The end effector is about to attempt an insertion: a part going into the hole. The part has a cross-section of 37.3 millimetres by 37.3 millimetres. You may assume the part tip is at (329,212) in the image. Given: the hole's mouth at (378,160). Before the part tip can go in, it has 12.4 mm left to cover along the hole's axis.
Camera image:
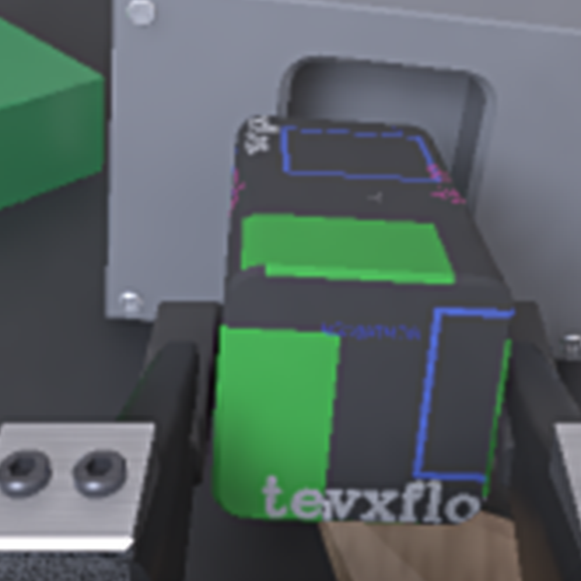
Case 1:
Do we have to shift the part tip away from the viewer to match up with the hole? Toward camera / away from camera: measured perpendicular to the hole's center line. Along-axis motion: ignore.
No
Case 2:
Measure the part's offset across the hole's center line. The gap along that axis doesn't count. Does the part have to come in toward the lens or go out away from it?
in
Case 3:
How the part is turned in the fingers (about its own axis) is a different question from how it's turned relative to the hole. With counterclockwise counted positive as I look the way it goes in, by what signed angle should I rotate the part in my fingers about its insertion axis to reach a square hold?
5°
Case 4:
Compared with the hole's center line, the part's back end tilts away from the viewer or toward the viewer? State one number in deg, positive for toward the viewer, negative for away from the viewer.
10
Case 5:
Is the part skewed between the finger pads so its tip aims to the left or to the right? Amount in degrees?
Left, 3 deg
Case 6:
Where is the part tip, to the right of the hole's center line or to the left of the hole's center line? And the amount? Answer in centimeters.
Left, 1.0 cm
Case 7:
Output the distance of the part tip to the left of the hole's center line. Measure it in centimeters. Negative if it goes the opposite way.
1.0
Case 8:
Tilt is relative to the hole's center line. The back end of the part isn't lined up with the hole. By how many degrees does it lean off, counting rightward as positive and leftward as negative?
+4°
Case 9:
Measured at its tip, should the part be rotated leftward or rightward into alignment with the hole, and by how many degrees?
Rightward, 4°
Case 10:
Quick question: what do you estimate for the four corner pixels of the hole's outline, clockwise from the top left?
(292,61), (492,83), (457,249), (273,231)
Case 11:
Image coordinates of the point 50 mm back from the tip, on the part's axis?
(350,337)
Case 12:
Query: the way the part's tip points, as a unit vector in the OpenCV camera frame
[-0.06, -0.30, 0.95]
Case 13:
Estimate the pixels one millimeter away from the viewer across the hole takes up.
4.4
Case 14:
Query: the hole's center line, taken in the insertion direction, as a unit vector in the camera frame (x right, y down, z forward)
[0.00, -0.47, 0.88]
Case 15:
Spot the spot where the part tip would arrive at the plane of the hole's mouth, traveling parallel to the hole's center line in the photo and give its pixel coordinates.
(329,179)
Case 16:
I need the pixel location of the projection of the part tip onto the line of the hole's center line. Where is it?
(381,192)
